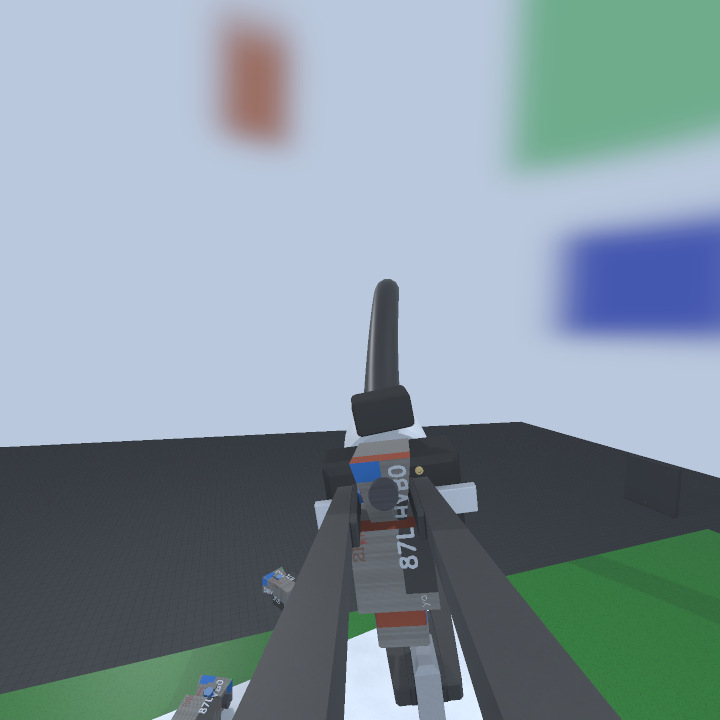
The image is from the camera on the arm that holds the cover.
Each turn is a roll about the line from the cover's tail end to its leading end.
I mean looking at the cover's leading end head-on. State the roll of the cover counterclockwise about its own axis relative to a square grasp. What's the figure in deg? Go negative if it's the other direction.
+5

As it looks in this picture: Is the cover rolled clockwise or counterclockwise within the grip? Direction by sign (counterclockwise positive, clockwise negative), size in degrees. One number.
-5

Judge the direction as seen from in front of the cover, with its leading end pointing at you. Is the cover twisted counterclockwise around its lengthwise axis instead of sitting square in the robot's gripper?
Yes
